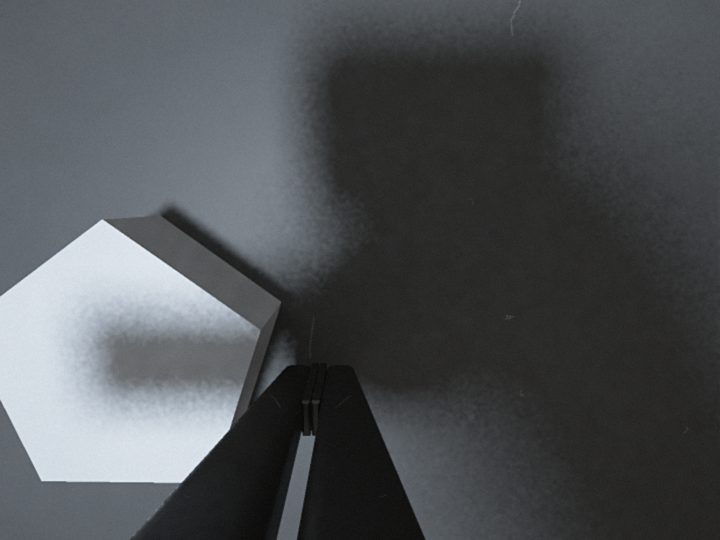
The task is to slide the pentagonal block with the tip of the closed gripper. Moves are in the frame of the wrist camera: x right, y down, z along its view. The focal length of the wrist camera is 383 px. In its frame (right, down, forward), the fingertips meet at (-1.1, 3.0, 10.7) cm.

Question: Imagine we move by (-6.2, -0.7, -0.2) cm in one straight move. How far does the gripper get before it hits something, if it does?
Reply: About 0.6 cm

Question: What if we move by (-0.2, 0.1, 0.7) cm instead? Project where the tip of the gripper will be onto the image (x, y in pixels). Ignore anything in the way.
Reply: (315, 374)

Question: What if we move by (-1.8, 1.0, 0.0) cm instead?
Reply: (254, 412)

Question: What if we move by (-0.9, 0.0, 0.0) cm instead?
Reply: (288, 377)
